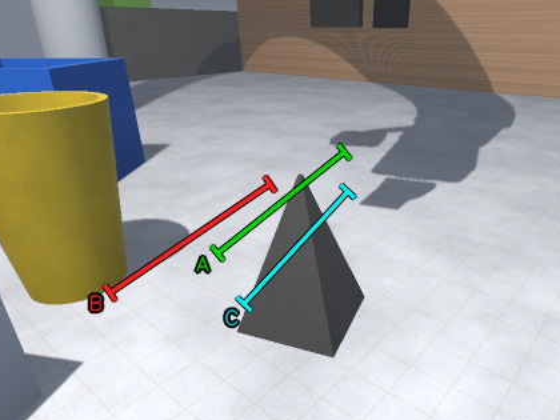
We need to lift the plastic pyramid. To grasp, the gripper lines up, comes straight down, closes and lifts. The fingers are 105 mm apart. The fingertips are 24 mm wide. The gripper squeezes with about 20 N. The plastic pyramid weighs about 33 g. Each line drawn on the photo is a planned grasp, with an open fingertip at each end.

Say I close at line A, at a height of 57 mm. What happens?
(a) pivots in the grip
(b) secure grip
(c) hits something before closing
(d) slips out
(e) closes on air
b
